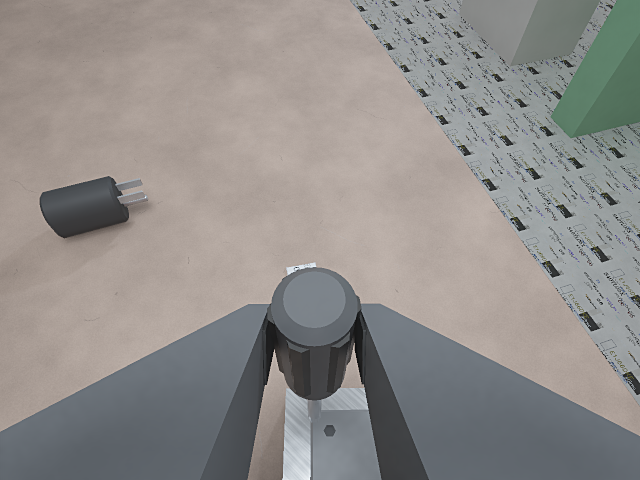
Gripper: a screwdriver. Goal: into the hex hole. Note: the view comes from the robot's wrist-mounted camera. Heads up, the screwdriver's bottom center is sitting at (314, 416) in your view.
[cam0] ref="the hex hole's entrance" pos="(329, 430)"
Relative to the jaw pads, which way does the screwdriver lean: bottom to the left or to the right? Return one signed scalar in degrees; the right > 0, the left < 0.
0.0
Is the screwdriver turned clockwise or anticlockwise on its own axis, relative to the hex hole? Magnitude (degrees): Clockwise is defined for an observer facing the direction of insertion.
0.0°
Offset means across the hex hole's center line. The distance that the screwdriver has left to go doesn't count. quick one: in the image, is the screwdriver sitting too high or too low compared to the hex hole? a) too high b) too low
a
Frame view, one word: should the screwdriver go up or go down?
down
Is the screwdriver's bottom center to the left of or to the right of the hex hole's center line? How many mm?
7.6 mm left
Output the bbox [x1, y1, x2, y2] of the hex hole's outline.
[323, 424, 335, 436]
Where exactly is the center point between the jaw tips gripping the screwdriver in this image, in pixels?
(314, 326)
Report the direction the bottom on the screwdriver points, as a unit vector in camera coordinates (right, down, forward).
[-0.01, 0.57, 0.82]
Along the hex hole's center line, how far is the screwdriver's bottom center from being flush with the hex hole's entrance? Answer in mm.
Can't tell exactly from nearly end-on: roughly 0 to 19 mm. A look from the side would help.
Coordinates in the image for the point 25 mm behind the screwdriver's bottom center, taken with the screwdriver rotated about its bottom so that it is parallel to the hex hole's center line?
(314, 403)
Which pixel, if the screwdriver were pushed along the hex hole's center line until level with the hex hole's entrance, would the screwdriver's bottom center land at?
(314, 424)
